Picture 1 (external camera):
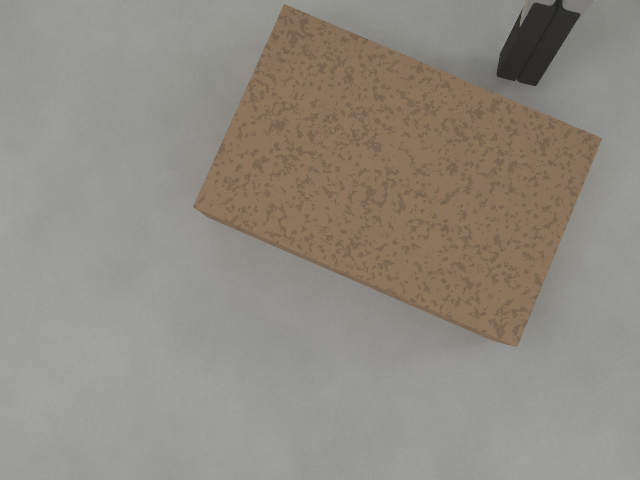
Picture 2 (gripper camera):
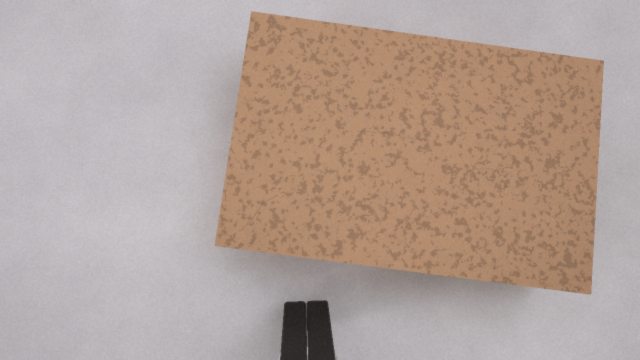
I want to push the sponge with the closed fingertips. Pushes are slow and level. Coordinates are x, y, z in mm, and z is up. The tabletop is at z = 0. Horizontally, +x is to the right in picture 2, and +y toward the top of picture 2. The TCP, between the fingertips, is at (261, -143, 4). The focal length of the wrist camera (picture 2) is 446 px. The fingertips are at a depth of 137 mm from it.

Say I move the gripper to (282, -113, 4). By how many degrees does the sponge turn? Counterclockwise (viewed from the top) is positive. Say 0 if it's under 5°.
0
